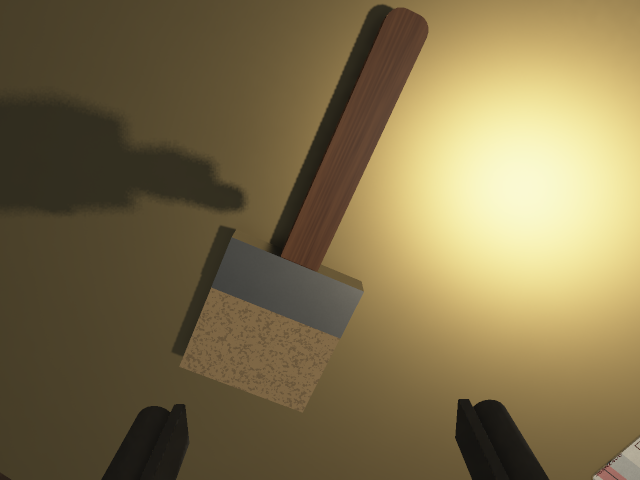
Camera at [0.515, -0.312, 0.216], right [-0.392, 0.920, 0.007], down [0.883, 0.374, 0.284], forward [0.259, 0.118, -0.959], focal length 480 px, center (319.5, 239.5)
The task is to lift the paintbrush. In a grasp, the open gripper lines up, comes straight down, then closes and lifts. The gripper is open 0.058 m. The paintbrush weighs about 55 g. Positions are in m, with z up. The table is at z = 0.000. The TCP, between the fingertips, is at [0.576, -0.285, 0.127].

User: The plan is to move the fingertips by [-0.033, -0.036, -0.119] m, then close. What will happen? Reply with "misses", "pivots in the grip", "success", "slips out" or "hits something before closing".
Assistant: hits something before closing

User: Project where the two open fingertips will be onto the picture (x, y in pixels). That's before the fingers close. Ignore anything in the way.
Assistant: [202, 154] and [338, 151]

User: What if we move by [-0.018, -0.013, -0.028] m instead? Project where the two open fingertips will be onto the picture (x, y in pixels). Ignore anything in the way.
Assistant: [192, 281] and [415, 277]

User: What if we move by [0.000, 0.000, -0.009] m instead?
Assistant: [198, 396] and [444, 392]
